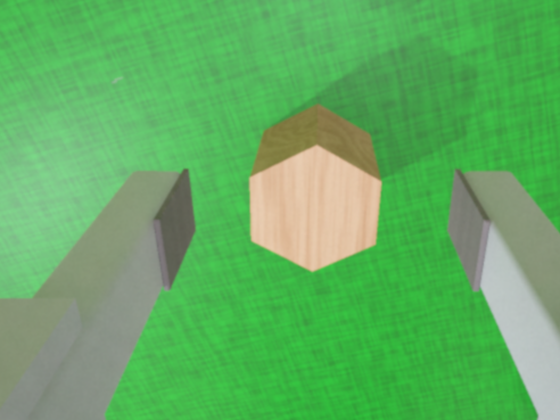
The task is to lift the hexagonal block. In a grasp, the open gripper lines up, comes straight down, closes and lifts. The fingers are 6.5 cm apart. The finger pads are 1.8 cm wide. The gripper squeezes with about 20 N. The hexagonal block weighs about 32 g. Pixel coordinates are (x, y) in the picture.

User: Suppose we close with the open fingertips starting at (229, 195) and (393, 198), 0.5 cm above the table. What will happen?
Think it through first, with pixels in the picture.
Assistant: Way in: clear.
The fingers overlap it by 3.2 cm from their tips.
Width at the pads: 4.0 cm
Once gripped, the pads press on it head-on.
Weight: about 32 g
Center of mass: (315, 183), 1.5 cm horizontally from the middle of where it's gripped
The pads can hold that.
Answer: It's held firmly, and lifts cleanly.
